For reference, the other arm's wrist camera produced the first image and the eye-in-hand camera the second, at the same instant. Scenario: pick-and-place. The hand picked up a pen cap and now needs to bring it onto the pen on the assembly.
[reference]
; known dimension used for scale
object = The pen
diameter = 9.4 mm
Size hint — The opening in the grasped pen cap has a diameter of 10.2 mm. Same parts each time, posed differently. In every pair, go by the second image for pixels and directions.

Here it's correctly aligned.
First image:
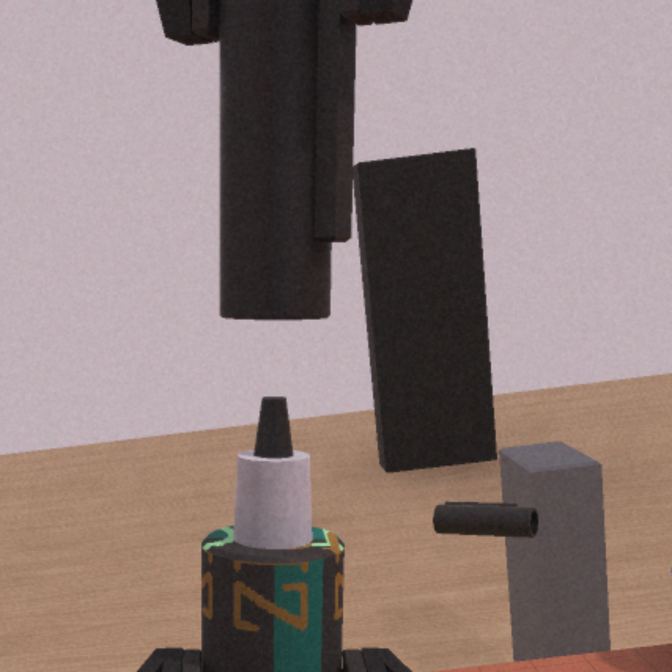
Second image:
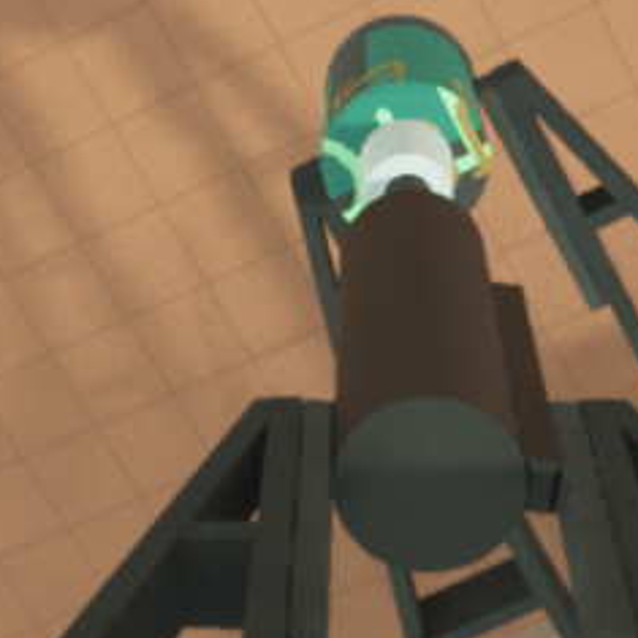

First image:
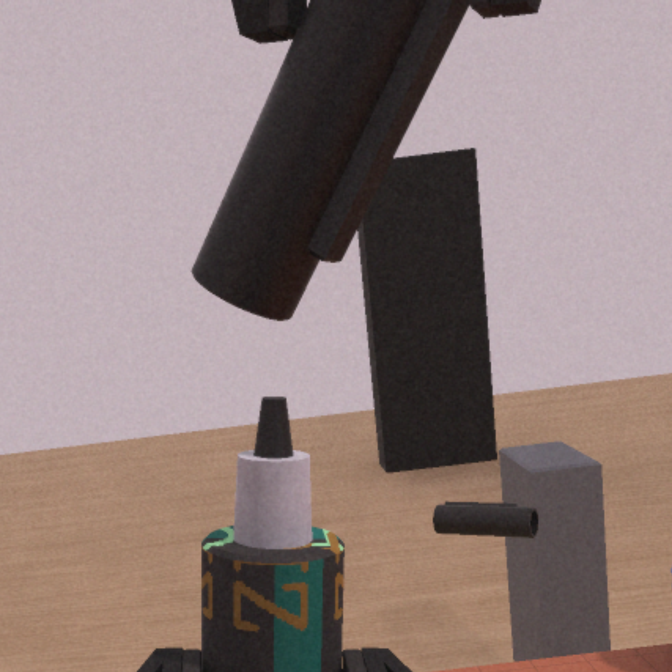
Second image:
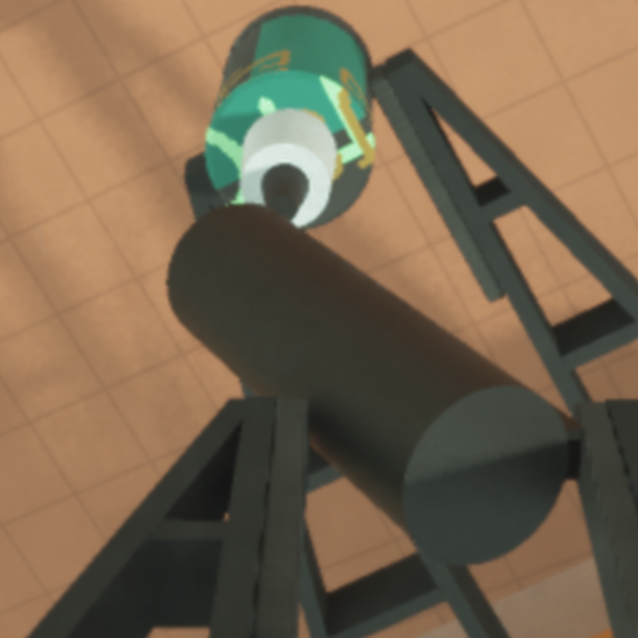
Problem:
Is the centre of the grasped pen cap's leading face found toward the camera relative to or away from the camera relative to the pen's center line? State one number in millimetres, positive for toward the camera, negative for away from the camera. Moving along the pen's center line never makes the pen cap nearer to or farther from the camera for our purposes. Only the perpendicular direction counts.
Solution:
-2.1

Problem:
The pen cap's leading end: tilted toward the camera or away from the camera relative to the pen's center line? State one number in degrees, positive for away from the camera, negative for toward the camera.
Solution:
5

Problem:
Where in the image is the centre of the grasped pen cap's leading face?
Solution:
(234, 272)

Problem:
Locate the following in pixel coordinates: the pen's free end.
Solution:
(282, 209)

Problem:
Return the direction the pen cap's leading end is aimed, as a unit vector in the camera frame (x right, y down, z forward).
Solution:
[-0.44, -0.25, 0.86]

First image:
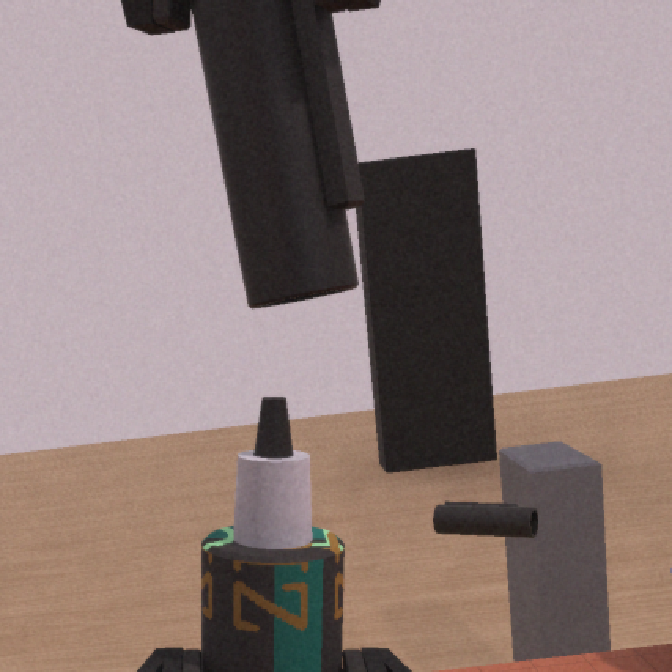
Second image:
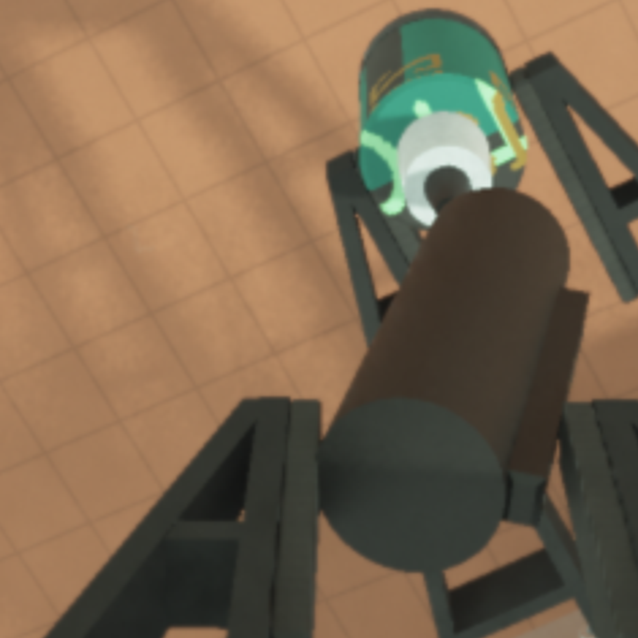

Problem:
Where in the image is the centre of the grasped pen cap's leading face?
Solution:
(497, 254)

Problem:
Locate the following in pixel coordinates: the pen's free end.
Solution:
(450, 211)

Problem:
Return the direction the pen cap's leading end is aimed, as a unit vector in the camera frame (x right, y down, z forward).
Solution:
[0.23, -0.29, 0.93]

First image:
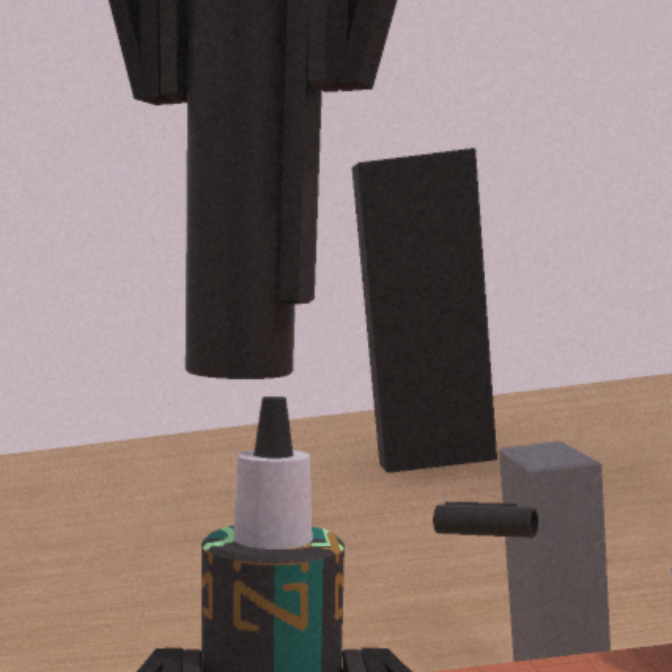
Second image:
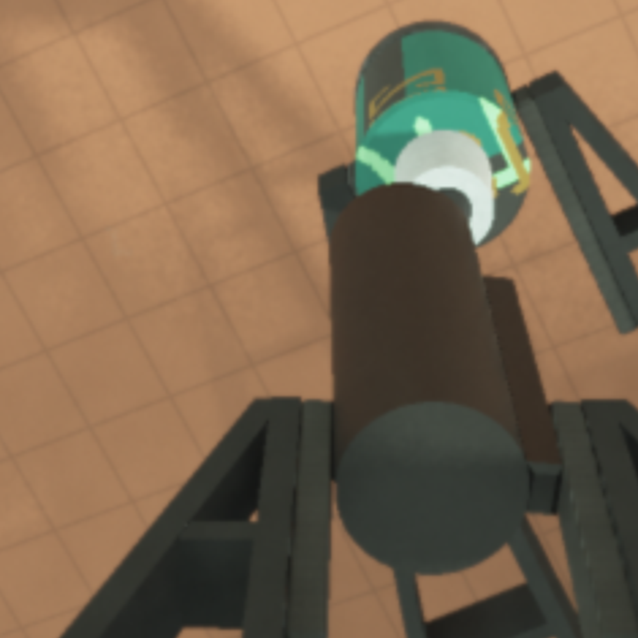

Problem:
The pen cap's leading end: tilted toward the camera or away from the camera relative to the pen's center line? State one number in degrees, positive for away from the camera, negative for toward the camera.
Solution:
-1

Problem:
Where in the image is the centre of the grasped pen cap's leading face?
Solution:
(401, 248)

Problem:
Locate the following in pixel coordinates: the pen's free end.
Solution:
(450, 236)

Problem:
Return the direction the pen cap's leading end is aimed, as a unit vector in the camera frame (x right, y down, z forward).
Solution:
[-0.01, -0.31, 0.95]
